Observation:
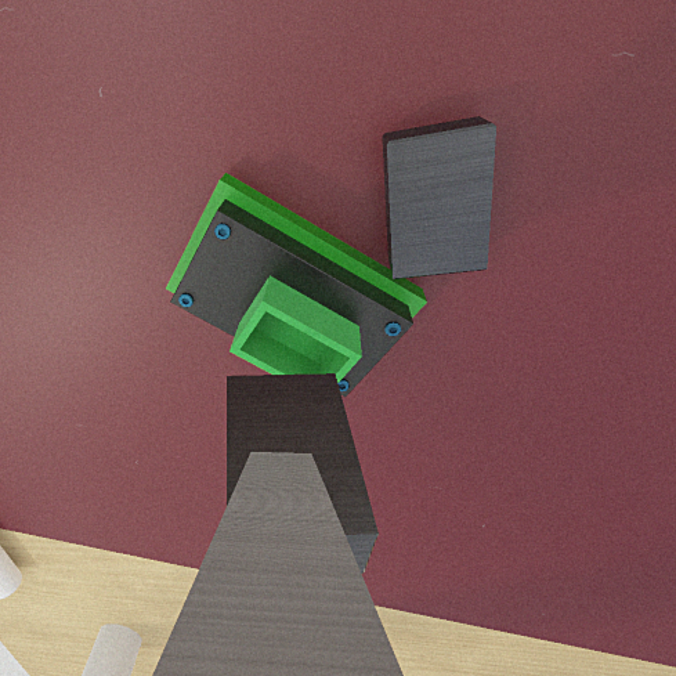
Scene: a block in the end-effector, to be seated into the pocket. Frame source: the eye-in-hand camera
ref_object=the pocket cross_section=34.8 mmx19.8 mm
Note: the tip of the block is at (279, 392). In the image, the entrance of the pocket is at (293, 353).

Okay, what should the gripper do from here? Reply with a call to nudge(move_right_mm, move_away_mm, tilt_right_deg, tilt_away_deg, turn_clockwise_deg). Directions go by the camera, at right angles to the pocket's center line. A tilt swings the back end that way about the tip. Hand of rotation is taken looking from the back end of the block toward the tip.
nudge(2.9, 1.1, -12, -6, 27)
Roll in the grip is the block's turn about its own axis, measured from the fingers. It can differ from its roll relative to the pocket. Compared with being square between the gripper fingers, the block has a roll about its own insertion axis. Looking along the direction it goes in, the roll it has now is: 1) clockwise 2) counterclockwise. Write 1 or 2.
1
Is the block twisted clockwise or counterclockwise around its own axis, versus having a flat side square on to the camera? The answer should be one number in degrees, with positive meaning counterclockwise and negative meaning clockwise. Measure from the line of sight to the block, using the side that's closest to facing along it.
-8
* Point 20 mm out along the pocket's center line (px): (289, 389)
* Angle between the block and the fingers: 11°
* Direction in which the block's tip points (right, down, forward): [-0.04, -0.61, 0.79]
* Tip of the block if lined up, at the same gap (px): (287, 396)
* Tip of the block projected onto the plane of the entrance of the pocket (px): (286, 350)
